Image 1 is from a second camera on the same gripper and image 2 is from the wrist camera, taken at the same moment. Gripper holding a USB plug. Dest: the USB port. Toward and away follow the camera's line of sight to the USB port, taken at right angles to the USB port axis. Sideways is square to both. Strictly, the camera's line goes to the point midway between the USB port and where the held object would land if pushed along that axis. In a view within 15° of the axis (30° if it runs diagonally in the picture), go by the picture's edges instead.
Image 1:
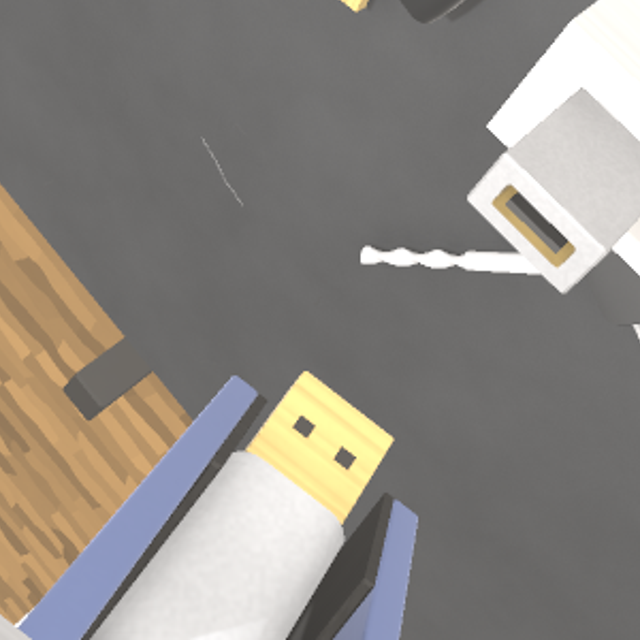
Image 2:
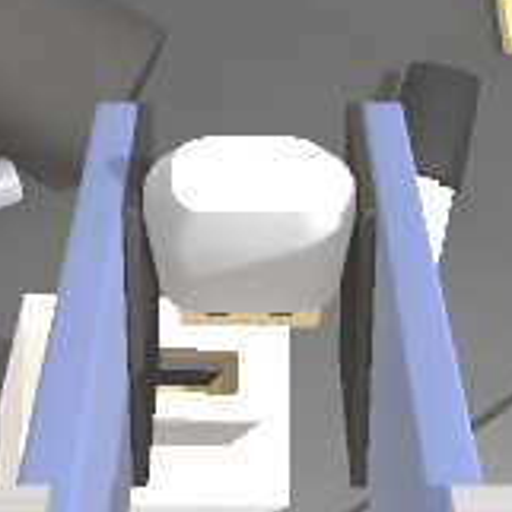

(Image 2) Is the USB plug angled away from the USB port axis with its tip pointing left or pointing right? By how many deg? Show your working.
Tip at (249, 301)
30 mm back along its center line: (249, 212)
If it were straight, that would be at (323, 216)
The difference has a component of 73.1 px left
At about 13.96 px/mm, that's 73.1 / 13.96 = 5.2 mm
Its back end leans asin(5.2 / 30) = 10° that way, so its tip points right
Answer: right, 10°
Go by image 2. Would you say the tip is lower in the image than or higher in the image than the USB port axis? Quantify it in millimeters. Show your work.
Tip at (249, 301), USB port at (182, 370)
Gap along the axis ≈ 42.7 mm
Pushed straight in, it lands at (182, 378)
Its miss has a component of 7.9 px down in the image
Scale that way ≈ 8.8 px/mm
Offset = 7.9 / 8.8 = 0.9 mm
Answer: lower, 0.9 mm
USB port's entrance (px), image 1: (533, 225)
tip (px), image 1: (342, 411)
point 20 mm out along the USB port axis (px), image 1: (452, 304)
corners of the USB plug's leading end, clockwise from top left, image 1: (306, 368), (395, 437), (378, 454), (291, 386)
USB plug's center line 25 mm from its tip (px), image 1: (211, 606)
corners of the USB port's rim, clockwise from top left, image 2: (126, 346), (238, 349), (238, 395), (125, 392)
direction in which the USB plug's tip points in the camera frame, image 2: [0.00, 0.17, 0.98]
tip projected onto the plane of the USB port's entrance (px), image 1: (536, 222)
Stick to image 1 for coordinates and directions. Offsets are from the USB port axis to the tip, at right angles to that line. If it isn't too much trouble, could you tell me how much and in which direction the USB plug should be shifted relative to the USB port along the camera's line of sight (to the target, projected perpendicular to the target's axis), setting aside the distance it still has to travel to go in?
0.9 mm away from the camera
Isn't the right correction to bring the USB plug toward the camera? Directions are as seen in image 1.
No
